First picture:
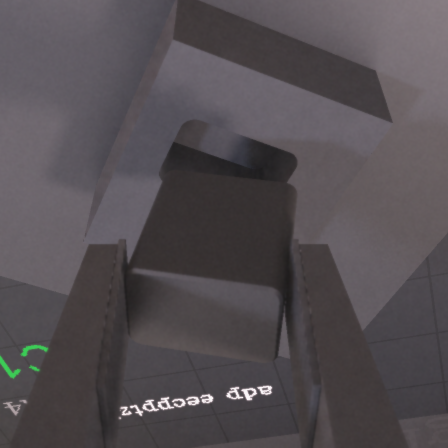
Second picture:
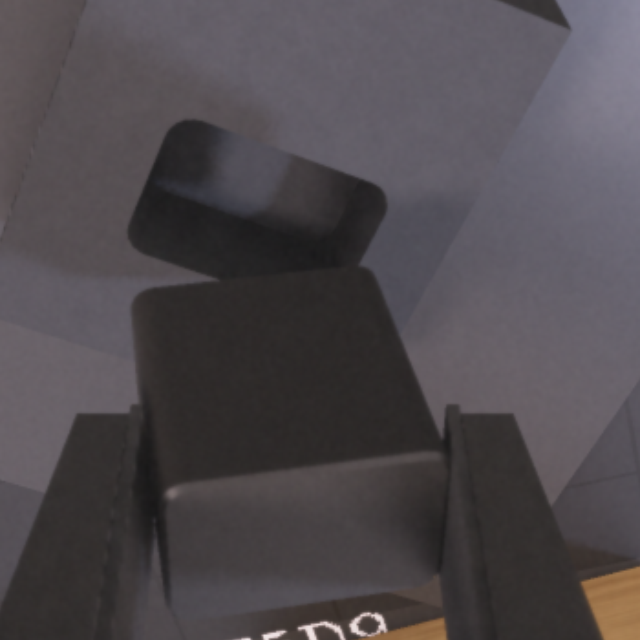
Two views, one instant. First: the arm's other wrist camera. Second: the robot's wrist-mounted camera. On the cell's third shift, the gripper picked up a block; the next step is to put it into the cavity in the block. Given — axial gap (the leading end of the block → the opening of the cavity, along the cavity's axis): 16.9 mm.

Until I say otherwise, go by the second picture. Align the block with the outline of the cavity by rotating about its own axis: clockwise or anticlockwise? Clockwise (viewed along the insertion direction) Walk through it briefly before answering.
Across its leading end, its midline runs from (139, 353) to (368, 326)
Matched to the cavity, that would run from (145, 316) to (358, 361)
So it's rolled about 23° anticlockwise
Final answer: clockwise
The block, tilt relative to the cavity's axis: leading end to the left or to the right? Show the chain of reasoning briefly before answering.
Leading end at (255, 339)
20 mm back along its center line: (293, 485)
If it were straight, that would be at (254, 478)
The difference has a component of 39.2 px to the right
At about 11.75 px/mm, that's 39.2 / 11.75 = 3.3 mm
Its back end leans asin(3.3 / 20) = 9° that way, so its leading end points to the left
Final answer: left
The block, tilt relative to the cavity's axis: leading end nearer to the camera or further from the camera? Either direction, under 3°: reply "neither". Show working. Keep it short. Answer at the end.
If it were straight, the block would be seen about 36° from end-on
It's seen about 40° from end-on
Its back end leans 40 - 36 = 4° further from the camera, so its leading end points nearer to the camera
Final answer: nearer
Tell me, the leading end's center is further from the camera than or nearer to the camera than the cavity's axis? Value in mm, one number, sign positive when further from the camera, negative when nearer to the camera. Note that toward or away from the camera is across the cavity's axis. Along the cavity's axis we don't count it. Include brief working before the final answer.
The second picture: leading end at (255, 339), cavity at (257, 219)
The first picture: leading end at (229, 211), cavity at (227, 168)
Let g be the gap along the axis, d the offset away from the second picture's camera, and s the offset to the right in the second picture
s ≈ -0.1 mm
In the second picture it looks 11.8 mm out along the axis: 0.51 g + 0.86 d = 11.8
In the first picture it looks 7.6 mm out along the axis: 0.62 g - 0.78 d - 0.03 s = 7.6
Solving: g = 16.9 mm, d = 3.7 mm
Final answer: 3.7
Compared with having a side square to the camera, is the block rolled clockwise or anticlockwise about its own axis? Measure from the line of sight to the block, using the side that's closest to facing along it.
clockwise
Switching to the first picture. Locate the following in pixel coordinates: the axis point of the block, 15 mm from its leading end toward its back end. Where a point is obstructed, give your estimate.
(214, 267)
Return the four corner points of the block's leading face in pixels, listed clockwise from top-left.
(166, 169), (295, 184), (289, 250), (168, 235)
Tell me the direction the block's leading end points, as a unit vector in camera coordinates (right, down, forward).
[0.19, -0.54, 0.82]
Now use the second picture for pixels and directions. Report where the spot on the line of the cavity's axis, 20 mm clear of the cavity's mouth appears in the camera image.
(256, 327)
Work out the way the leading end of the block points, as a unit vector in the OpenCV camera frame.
[-0.19, -0.56, 0.81]
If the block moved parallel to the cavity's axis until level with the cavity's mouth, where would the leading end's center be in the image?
(255, 248)
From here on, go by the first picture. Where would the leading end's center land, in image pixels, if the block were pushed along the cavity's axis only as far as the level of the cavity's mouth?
(228, 154)
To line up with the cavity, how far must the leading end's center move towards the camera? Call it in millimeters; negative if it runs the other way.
-3.7
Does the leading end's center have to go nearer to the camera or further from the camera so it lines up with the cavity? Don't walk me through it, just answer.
further
